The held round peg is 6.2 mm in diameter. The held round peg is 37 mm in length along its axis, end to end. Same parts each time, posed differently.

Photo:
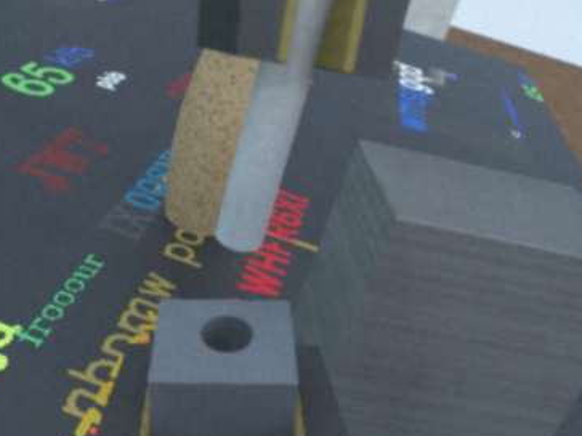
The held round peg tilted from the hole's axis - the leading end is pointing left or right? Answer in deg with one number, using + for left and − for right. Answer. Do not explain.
12
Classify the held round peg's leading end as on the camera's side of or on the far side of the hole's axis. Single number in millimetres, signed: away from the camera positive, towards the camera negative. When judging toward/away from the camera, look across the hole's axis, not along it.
-1
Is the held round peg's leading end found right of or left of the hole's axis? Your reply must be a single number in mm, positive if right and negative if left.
1
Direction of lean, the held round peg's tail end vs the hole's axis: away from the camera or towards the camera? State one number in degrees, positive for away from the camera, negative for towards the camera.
2

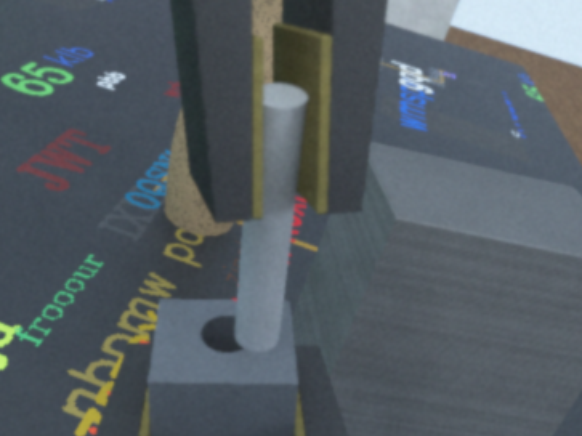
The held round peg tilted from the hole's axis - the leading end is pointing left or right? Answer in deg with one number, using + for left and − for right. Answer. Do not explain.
2
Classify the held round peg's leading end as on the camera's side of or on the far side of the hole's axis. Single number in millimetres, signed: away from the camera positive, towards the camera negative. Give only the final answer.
0
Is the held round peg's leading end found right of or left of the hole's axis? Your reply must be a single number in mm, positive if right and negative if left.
4
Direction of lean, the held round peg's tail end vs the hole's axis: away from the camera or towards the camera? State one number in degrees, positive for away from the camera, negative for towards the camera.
-3

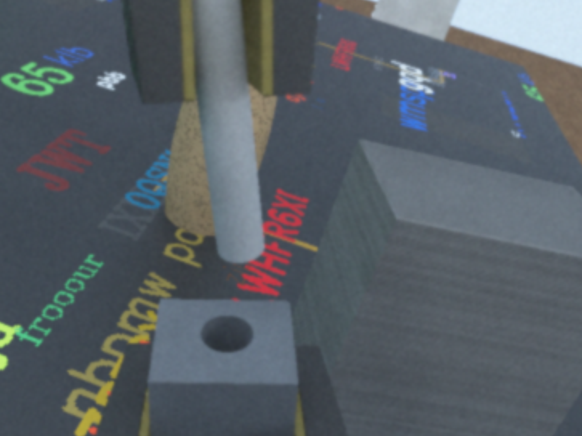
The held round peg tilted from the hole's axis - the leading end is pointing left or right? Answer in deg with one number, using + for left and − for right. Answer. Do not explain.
-7
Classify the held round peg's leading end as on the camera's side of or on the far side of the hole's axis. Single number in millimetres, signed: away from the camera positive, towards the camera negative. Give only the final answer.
1
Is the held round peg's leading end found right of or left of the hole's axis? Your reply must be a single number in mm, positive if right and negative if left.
2
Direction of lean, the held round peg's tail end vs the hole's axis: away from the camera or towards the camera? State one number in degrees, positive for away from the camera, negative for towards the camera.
-2

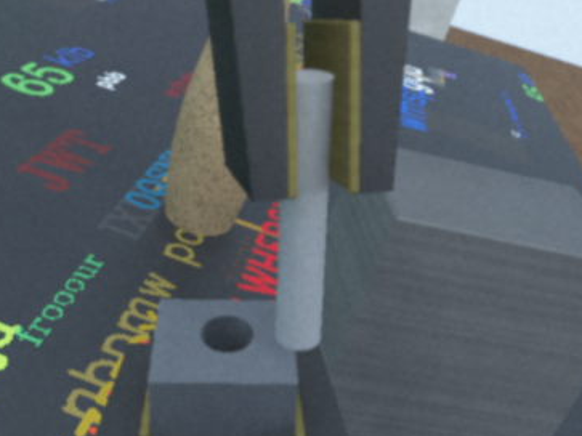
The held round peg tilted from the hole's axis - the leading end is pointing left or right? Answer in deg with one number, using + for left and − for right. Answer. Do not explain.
-2
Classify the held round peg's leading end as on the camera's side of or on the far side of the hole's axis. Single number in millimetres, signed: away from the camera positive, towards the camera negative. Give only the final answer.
0
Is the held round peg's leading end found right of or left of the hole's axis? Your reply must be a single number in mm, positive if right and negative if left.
10
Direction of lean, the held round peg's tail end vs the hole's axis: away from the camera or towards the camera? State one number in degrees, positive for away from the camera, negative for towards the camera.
7

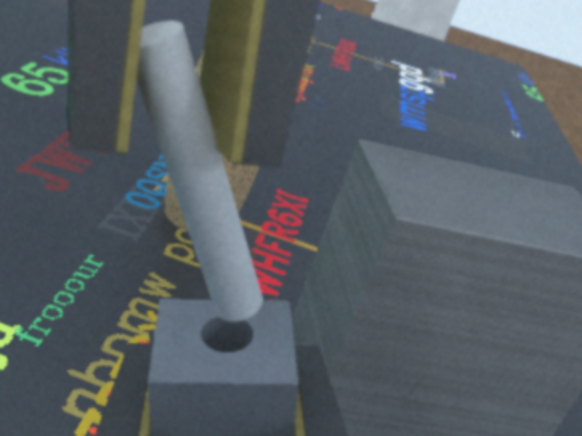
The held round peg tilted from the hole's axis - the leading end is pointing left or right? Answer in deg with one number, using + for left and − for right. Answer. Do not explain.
-15
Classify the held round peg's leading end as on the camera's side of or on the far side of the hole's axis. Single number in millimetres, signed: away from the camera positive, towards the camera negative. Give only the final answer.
-5
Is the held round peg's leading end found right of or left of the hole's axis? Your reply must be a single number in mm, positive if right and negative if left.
1
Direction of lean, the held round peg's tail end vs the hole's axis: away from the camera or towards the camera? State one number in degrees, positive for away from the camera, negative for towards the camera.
-3

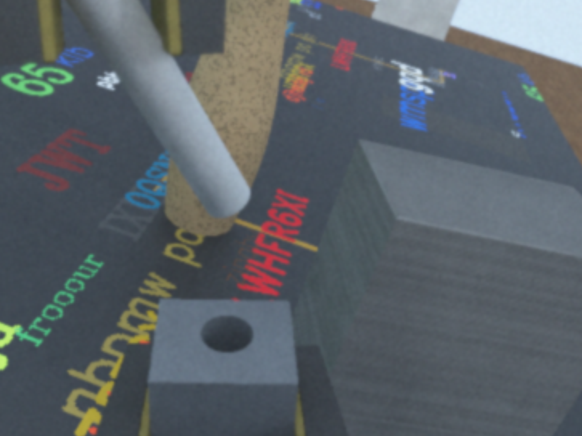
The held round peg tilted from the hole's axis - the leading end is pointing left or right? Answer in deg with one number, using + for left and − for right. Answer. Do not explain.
-25
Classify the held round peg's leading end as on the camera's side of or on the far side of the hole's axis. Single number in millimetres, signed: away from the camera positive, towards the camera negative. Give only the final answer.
2
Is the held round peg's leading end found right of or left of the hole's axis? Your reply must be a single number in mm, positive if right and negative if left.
0
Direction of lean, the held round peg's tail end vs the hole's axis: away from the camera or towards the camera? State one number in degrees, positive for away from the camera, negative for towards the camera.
-14

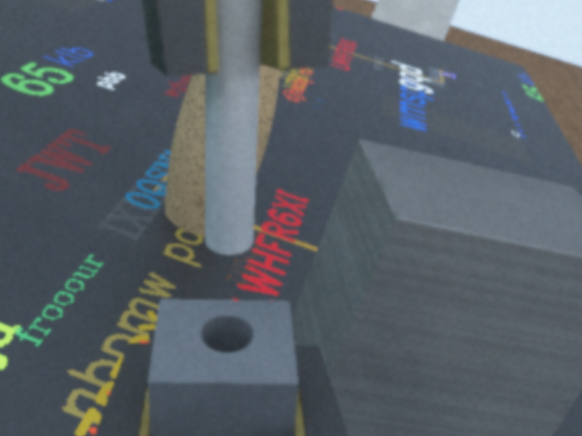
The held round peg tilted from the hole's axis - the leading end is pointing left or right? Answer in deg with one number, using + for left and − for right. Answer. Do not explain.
0
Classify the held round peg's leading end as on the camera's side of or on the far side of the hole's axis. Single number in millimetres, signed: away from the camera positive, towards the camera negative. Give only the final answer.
0
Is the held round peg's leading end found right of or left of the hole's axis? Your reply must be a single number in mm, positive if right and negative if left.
0
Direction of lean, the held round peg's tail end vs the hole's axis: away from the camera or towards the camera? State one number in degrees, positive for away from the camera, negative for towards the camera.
0
